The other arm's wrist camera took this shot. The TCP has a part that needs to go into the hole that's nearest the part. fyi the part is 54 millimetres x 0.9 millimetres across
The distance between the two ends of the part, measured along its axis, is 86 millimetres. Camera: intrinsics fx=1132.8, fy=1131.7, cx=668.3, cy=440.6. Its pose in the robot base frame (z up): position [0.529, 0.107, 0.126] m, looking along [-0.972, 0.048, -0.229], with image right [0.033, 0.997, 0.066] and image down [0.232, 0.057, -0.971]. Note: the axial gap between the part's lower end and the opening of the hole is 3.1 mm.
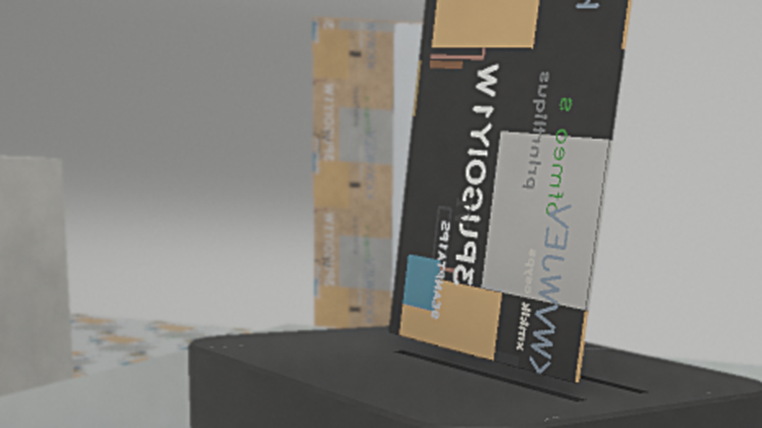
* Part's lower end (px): (475, 356)
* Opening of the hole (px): (482, 373)
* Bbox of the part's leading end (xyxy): [392, 333, 573, 382]
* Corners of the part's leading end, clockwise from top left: (392, 333), (395, 333), (573, 382), (569, 382)
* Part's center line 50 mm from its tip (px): (510, 81)
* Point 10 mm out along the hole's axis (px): (483, 320)
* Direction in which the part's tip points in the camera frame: [-0.15, 0.97, 0.17]
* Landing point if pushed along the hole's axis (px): (475, 372)

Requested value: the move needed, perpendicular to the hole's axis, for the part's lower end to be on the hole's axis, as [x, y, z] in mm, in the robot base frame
[1.0, 1.4, 0.0]

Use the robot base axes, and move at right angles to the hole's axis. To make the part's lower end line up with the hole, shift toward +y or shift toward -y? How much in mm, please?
+y, 1.4 mm

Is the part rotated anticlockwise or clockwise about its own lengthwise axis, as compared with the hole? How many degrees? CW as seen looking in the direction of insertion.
Anticlockwise, 3°

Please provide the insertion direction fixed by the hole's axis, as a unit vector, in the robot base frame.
[0.00, 0.00, -1.00]

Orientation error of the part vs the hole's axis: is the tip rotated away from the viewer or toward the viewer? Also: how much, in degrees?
Toward, 3°

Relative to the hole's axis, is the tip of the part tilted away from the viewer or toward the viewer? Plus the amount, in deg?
Toward, 3°

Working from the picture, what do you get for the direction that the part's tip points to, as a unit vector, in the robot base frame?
[0.06, -0.09, -0.99]
